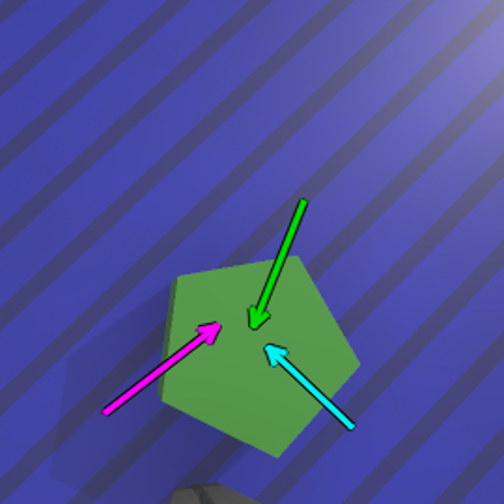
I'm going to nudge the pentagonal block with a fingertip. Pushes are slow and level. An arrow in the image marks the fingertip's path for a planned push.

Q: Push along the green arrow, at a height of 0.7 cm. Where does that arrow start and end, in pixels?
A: From (303, 201) to (253, 325)

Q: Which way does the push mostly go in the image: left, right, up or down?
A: down

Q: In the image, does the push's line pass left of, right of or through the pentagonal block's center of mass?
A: Through it

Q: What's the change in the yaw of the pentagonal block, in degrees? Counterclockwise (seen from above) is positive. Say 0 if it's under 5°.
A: 0
